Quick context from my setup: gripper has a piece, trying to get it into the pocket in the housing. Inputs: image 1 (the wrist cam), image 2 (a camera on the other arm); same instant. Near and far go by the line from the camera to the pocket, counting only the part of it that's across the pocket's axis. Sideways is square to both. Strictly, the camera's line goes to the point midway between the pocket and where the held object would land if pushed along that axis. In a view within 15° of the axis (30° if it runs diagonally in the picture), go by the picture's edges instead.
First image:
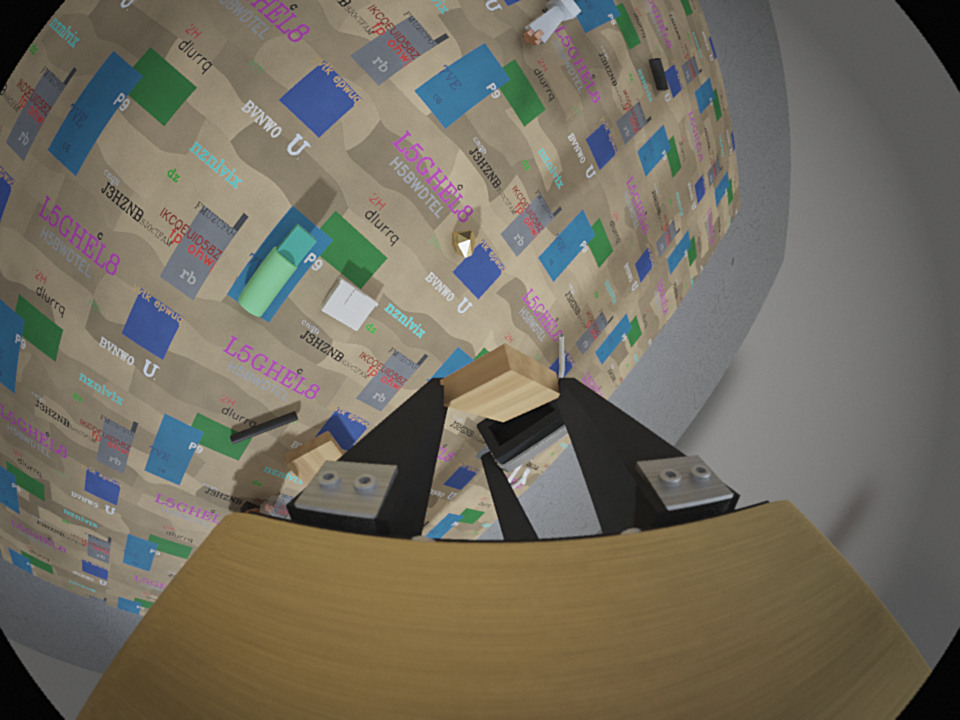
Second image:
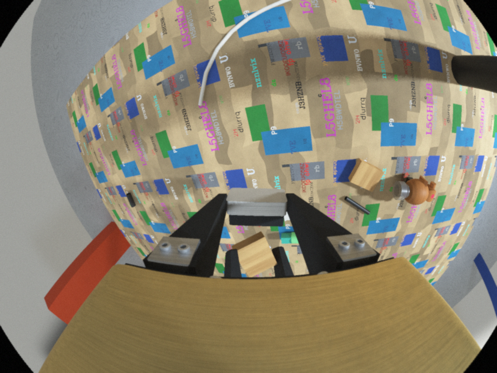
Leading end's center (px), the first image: [529, 398]
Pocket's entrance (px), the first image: [521, 418]
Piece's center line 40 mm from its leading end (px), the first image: [475, 376]
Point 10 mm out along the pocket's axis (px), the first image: [516, 411]
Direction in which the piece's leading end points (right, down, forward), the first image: [0.62, 0.29, 0.73]
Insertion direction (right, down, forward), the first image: [0.33, 0.52, 0.79]
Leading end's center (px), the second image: [247, 241]
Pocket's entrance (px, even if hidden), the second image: [256, 218]
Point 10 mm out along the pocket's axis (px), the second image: [256, 227]
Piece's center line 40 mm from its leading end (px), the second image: [261, 267]
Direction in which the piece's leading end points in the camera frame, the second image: [-0.37, -0.86, -0.34]
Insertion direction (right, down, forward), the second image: [-0.01, -0.93, -0.38]
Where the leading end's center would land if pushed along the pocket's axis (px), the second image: [247, 221]
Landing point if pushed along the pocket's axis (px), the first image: [538, 417]

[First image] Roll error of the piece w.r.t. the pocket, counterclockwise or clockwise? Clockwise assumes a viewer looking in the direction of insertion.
Clockwise

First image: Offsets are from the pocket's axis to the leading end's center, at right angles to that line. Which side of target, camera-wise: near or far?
Near.

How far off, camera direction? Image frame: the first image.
4.0 mm too close to the camera.

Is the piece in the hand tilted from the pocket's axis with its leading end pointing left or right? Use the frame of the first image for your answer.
Right

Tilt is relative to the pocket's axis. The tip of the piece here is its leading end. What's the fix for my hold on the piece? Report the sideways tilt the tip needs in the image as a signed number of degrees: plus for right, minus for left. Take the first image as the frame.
-22°

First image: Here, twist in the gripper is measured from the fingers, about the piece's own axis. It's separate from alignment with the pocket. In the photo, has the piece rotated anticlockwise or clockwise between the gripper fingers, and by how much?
It has rotated 14° anticlockwise between the fingers.

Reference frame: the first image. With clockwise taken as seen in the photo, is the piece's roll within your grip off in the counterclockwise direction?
Yes

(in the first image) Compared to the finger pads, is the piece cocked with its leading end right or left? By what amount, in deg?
Right, 37 degrees

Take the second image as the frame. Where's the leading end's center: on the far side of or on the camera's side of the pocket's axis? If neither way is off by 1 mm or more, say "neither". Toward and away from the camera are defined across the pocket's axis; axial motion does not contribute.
Camera's side

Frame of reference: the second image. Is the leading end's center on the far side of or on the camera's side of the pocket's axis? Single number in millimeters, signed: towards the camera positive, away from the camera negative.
+4.3
